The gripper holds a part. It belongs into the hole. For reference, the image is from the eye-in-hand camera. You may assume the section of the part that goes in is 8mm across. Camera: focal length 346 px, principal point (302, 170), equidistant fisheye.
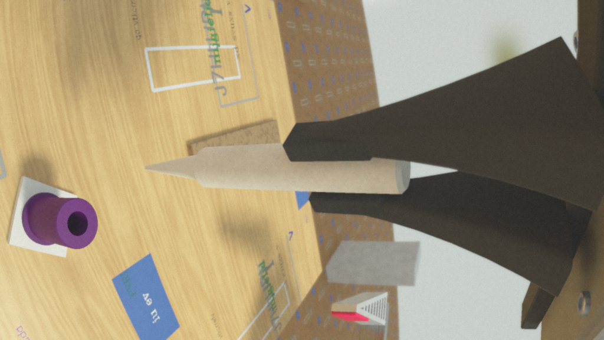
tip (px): (146, 167)
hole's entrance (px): (77, 223)
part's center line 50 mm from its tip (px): (266, 166)
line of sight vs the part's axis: 35°
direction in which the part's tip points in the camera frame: [-0.87, 0.00, 0.49]
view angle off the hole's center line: 28°
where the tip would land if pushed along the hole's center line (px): (113, 170)
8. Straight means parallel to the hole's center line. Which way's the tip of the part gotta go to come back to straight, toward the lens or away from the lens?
Toward
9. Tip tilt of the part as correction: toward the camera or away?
As correction, the tip should be tilted 4° toward the camera.
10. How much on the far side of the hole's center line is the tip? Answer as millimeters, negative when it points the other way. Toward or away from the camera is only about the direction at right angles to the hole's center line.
16.1
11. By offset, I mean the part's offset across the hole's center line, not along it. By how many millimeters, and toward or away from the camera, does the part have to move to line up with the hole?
16.1 mm toward the camera.
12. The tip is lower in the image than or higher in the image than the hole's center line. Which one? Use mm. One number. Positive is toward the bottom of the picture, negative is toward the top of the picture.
-19.1
